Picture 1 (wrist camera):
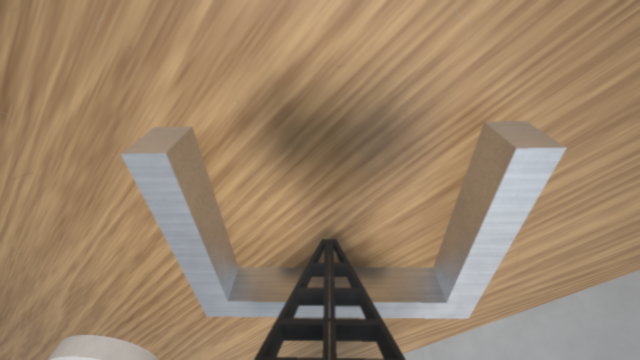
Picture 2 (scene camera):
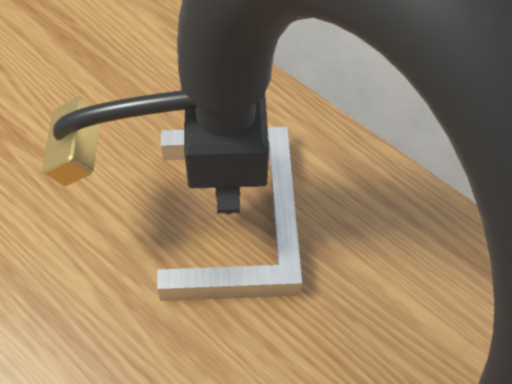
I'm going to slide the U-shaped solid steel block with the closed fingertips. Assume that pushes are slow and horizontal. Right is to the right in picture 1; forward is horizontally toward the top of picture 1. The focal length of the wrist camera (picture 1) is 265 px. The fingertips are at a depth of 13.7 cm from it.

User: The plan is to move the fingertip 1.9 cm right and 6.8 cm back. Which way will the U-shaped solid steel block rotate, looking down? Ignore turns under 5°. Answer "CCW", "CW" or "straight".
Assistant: straight
